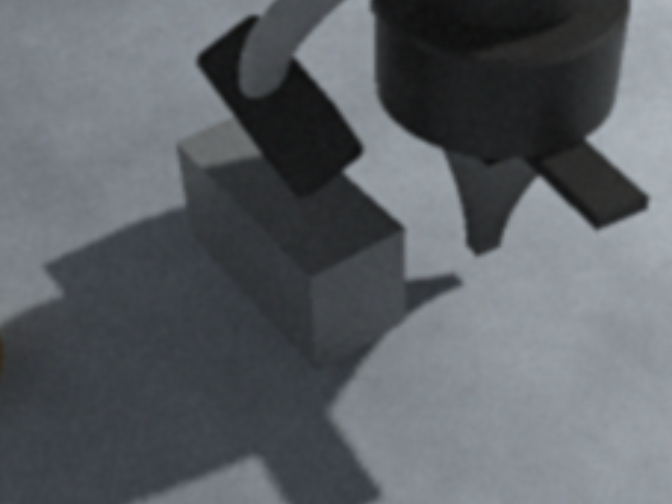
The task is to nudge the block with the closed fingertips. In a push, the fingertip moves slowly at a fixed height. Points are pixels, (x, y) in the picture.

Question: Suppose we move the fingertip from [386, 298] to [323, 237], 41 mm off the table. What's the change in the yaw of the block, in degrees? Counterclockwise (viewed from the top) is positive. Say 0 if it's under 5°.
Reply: 0
